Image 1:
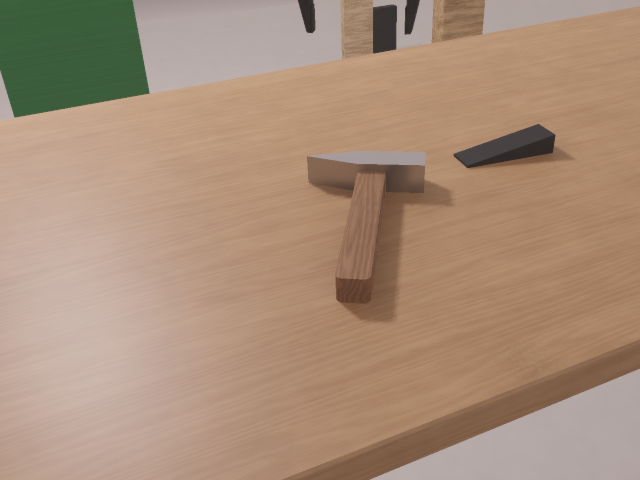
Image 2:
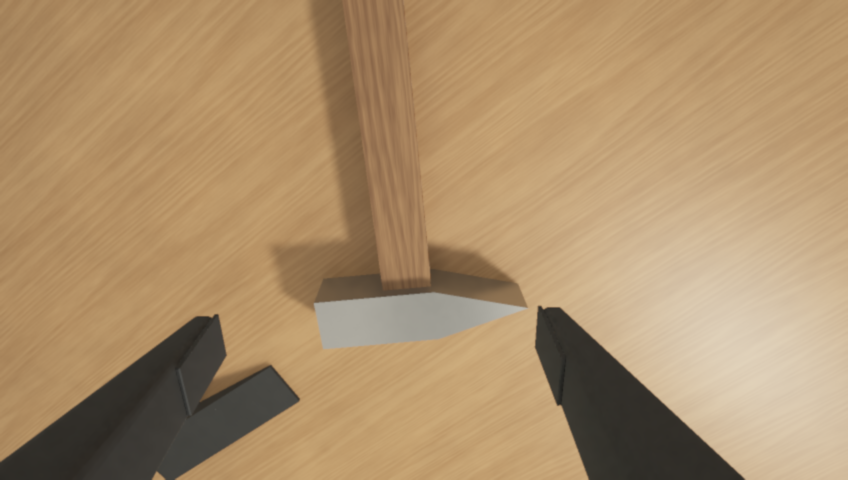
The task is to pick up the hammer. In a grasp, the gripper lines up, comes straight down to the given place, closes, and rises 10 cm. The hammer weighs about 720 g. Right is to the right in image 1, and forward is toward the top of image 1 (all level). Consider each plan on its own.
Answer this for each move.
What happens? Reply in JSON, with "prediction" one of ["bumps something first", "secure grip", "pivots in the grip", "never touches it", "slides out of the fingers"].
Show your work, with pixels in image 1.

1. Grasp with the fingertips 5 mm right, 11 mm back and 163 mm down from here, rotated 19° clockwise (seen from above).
Open fingertips: (332, 213) and (403, 231)
Their height above the table: 12 mm
Way in: clear.
The fingers overlap it by 11 mm from their tips.
Width at the pads: 34 mm
Once gripped, the pads press on it about 25° from head-on.
Weight: about 720 g
Center of mass: (375, 176), 84 mm horizontally from the middle of where it's gripped
That's more twist than the pads can resist.
Answer: {"prediction": "pivots in the grip"}

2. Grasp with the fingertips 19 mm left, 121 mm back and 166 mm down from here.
Open fingertips: (298, 296) and (392, 305)
Their height above the table: 9 mm
Way in: clear.
Between the pads: nothing. They close 4 mm to the side of it.
Answer: {"prediction": "never touches it"}
